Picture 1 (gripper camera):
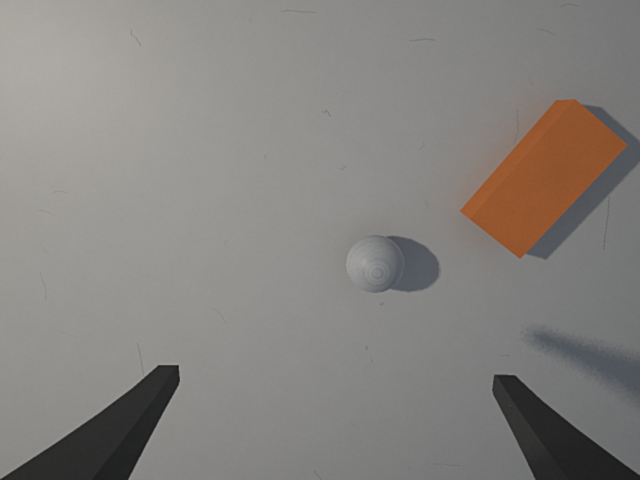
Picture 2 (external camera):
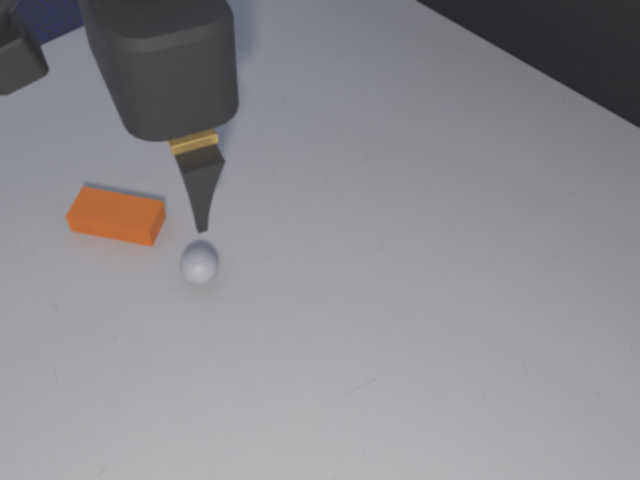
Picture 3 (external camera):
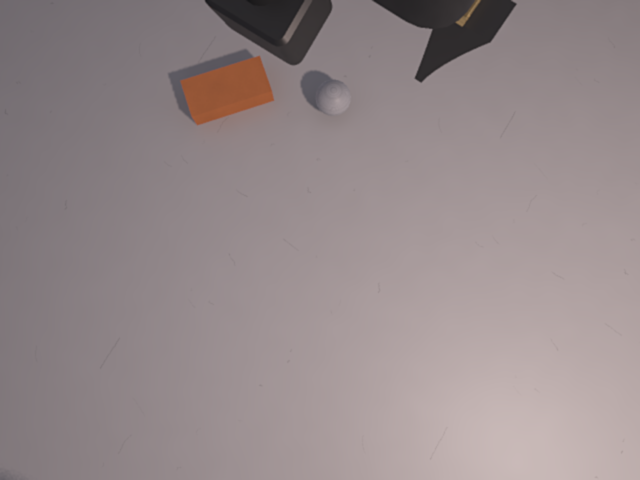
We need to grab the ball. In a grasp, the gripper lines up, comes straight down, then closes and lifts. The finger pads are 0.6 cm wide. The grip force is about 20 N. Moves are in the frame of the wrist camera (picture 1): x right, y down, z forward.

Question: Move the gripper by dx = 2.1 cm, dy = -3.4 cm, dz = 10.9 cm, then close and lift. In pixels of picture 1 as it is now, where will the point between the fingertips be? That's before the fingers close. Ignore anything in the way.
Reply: [369, 243]

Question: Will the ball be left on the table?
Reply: Yes.

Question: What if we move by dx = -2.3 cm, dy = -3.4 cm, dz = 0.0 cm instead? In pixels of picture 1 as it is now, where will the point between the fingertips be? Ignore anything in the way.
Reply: [247, 246]

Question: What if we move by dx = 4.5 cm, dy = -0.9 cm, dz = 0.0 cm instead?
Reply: [505, 344]

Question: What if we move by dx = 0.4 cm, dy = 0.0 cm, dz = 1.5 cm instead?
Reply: [345, 361]

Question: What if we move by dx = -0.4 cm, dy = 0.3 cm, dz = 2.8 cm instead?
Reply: [320, 361]
